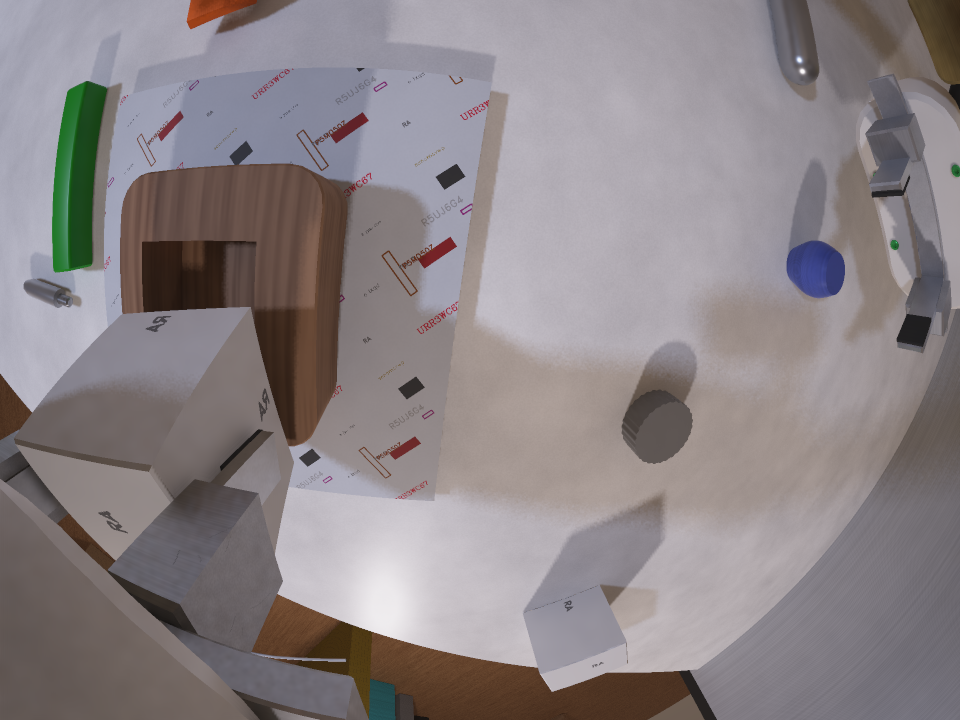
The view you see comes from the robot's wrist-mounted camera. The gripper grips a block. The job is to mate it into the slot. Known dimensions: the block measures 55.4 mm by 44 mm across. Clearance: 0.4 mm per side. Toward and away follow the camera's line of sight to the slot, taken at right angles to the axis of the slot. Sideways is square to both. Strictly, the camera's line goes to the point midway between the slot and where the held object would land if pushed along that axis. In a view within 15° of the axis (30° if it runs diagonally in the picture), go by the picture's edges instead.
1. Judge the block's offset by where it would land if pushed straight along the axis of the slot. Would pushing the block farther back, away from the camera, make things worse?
No

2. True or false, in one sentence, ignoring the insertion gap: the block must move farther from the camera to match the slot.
True, it must move farther from the camera.

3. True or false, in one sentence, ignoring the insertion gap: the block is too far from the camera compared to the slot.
False, it is not too far from the camera.

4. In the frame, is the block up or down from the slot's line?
It's down from the line in the frame.

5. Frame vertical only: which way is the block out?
Toward the bottom

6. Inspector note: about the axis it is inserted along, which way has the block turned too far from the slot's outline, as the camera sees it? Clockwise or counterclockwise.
counterclockwise

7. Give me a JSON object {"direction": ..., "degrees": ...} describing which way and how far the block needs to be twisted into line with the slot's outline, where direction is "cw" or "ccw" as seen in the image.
{"direction": "cw", "degrees": 4.9}

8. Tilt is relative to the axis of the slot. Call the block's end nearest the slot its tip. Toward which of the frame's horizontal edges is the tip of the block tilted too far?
Toward the top edge

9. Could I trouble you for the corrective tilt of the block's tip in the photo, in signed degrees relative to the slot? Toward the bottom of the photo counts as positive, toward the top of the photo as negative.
+14.8°
